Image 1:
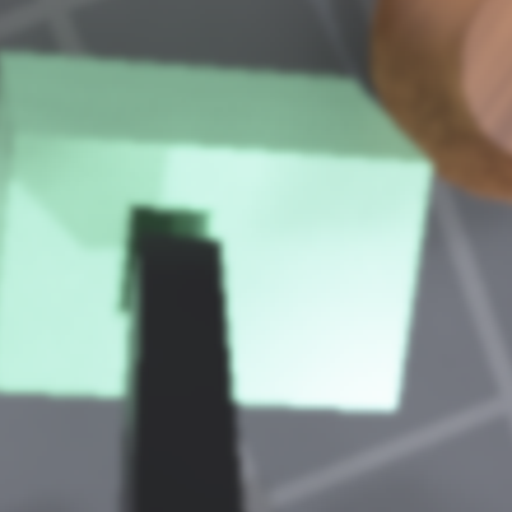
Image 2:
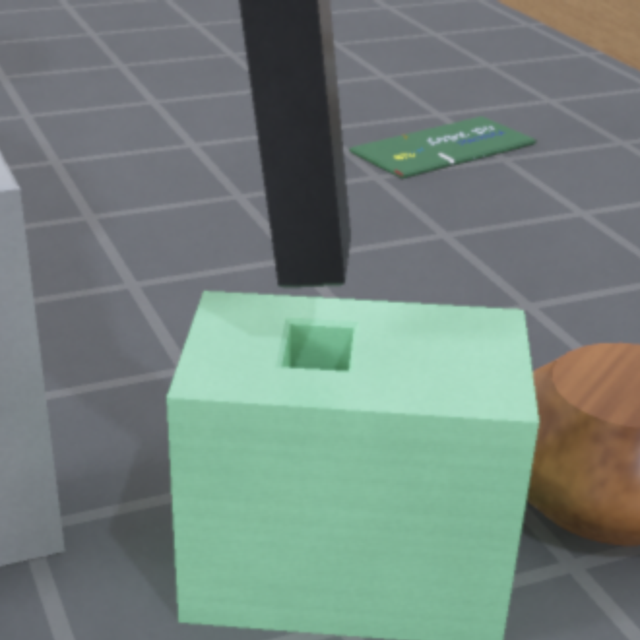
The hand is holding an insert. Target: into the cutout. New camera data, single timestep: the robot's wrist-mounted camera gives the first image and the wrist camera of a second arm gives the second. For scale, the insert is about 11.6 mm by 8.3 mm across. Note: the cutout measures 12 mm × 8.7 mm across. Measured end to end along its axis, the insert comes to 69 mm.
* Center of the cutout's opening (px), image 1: (165, 262)
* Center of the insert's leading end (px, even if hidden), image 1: (173, 284)
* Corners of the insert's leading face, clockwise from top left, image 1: (145, 234), (214, 242), (201, 334), (133, 326)
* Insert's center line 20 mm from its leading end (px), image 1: (175, 377)
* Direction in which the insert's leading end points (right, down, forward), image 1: [0.00, -0.32, 0.95]
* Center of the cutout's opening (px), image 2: (318, 343)
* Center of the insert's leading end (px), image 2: (316, 265)
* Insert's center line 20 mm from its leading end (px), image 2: (299, 115)
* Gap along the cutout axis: 10 mm
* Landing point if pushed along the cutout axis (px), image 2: (313, 338)
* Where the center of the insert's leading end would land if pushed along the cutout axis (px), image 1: (160, 249)
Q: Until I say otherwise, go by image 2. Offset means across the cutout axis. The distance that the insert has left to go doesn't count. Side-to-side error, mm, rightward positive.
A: -1 mm
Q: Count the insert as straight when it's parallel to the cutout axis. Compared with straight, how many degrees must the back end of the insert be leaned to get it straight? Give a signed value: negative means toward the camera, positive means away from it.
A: +4°
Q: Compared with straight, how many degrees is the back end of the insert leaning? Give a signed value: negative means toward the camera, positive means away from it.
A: -4°
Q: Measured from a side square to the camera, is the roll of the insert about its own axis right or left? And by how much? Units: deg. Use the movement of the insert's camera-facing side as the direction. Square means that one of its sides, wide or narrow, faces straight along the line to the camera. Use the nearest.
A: 8° left
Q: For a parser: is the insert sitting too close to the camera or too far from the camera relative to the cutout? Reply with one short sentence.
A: It is too far from the camera.
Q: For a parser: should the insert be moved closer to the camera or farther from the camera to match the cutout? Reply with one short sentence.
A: It should be moved closer to the camera.
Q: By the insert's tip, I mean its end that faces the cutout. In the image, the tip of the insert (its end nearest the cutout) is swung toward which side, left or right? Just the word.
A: right
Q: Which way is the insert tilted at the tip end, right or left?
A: Right
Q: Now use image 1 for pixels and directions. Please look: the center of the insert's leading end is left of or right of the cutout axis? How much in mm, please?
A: 0 mm
